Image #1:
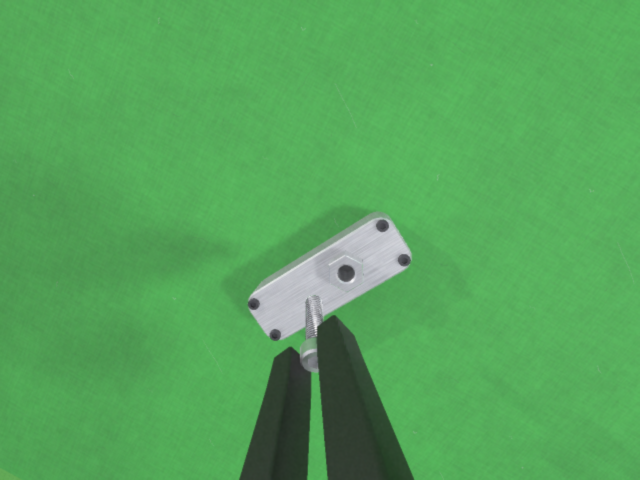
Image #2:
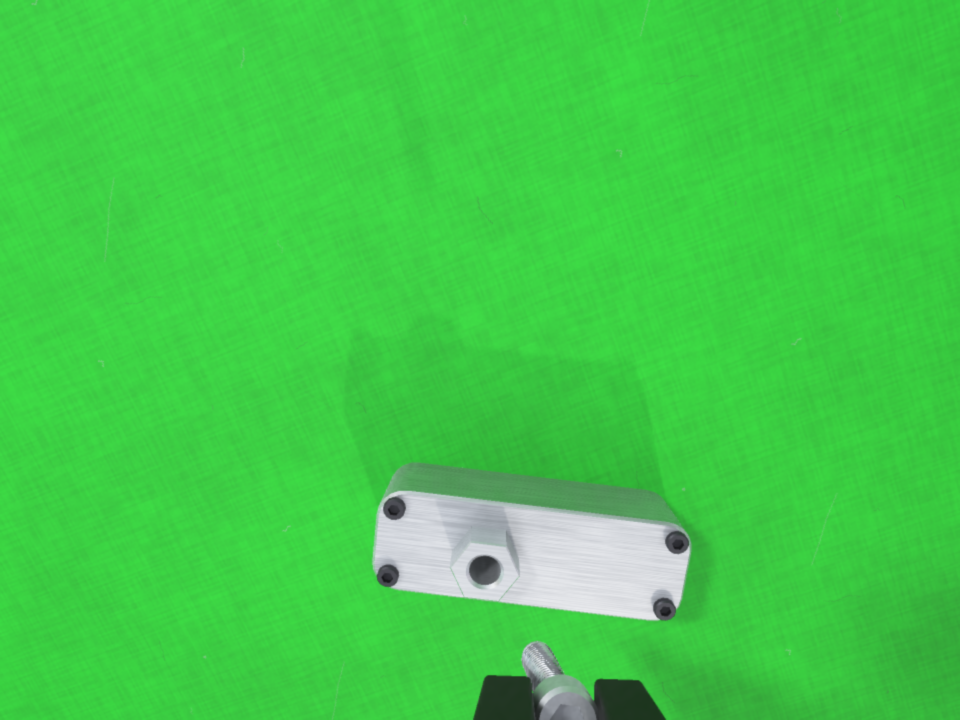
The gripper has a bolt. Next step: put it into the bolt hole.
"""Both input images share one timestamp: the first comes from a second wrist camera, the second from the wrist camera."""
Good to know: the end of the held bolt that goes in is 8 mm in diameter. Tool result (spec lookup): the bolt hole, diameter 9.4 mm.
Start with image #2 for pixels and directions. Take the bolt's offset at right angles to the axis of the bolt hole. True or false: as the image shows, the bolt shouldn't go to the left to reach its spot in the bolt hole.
False
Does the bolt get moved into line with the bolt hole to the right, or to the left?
left
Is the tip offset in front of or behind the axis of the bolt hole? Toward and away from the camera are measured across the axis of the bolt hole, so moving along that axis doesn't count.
Behind
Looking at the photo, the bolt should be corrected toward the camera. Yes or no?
Yes
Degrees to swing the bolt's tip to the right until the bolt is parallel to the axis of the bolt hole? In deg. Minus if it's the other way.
6
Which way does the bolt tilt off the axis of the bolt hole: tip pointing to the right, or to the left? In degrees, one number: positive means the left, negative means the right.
6
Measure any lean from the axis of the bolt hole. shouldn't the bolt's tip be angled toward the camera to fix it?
yes
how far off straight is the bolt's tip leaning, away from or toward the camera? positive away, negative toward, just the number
+19°
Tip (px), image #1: (313, 301)
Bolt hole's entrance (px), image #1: (346, 274)
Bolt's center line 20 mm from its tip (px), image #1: (315, 332)
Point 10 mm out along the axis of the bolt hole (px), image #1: (345, 279)
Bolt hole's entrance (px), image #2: (484, 572)
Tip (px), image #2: (537, 657)
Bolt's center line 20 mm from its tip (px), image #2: (552, 690)
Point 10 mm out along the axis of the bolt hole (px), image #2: (484, 591)
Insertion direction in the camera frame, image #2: [0.03, -0.17, 0.98]
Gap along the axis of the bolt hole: 29.9 mm
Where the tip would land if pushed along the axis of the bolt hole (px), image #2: (530, 589)
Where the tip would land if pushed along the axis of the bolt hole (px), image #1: (320, 281)
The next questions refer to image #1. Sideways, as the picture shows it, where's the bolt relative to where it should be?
Too far left
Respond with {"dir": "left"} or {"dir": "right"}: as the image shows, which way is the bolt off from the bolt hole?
{"dir": "left"}
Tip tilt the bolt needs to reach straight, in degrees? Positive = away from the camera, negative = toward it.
+16°
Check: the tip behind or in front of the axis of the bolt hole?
Behind
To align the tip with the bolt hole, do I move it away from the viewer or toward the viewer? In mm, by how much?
Toward, 7.0 mm
